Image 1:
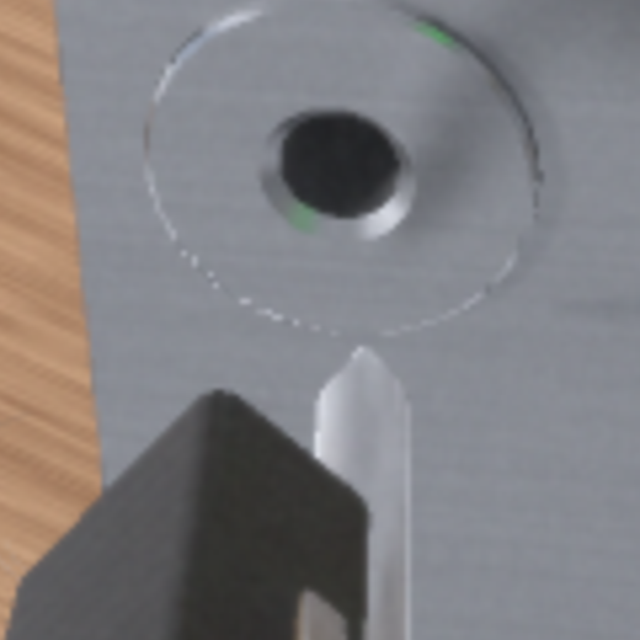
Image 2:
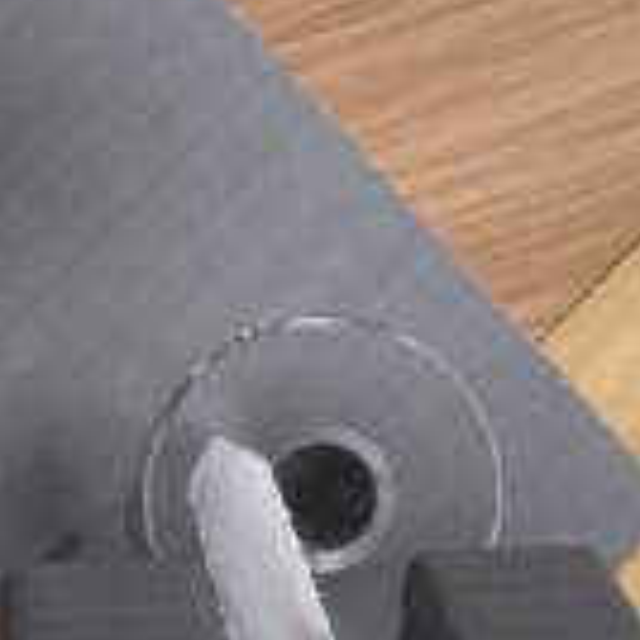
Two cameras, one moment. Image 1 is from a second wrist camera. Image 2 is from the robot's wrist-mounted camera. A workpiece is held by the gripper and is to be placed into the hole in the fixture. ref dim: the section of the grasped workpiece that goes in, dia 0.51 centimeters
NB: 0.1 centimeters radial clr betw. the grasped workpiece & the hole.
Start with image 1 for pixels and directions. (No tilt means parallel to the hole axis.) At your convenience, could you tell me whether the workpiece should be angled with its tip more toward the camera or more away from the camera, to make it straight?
Toward
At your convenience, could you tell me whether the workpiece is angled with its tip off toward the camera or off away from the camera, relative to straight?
Away
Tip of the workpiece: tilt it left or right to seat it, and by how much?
Right by 5.8°
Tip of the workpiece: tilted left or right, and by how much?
Left by 5.8°
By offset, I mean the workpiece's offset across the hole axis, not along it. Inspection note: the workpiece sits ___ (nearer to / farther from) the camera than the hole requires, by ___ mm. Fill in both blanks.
Farther from, 7.2 mm
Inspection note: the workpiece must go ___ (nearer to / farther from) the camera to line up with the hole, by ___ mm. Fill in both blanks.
Nearer to, 7.2 mm
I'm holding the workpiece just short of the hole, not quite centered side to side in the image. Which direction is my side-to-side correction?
Leftward.
